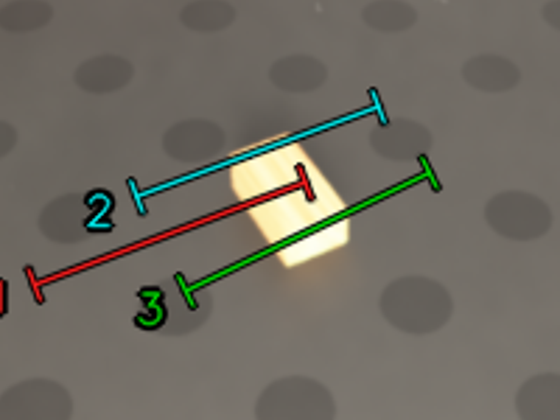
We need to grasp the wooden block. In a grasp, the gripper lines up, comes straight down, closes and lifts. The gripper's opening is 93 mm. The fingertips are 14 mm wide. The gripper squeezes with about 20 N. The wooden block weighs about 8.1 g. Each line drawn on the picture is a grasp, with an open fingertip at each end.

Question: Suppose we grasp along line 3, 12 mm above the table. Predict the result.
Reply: It's held firmly, and lifts cleanly.
